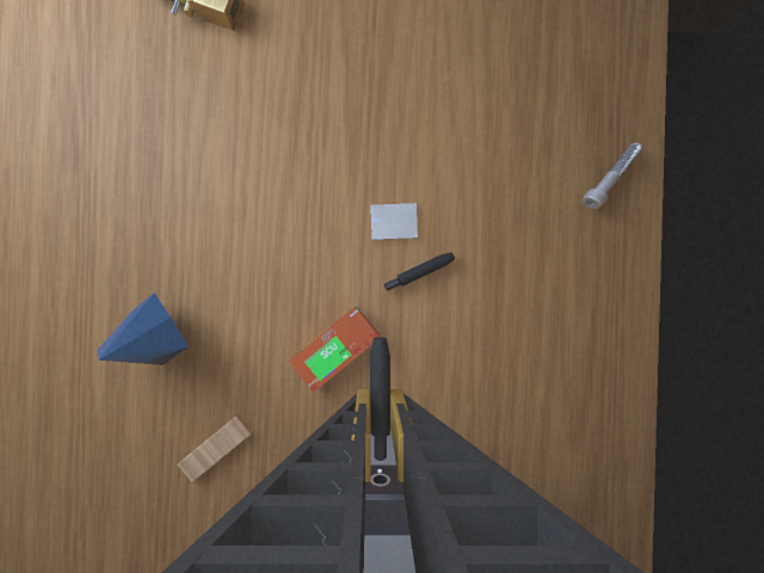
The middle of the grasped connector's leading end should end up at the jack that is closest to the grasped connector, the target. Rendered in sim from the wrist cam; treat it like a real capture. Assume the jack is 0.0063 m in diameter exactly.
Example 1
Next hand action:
Shift the grasped connector 2 mm to the far side. Then slide it straight in.

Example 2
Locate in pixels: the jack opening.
(380, 479)

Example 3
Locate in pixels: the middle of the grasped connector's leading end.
(380, 458)

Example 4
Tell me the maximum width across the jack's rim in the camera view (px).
14 px

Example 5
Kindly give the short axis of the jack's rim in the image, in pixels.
9 px

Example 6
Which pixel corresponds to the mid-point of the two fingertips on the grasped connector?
(380, 405)

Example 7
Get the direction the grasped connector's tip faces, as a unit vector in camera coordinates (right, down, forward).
[0.00, 1.00, -0.01]

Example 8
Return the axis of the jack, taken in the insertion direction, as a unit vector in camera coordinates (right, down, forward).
[0.00, 1.00, 0.00]

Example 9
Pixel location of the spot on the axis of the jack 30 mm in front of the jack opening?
(380, 410)

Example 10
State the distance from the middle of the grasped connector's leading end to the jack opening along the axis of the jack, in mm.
10 mm

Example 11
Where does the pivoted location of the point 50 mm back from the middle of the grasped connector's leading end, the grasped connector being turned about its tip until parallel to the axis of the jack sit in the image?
(380, 341)

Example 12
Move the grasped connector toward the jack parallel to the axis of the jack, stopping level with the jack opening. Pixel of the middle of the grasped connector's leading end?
(380, 482)
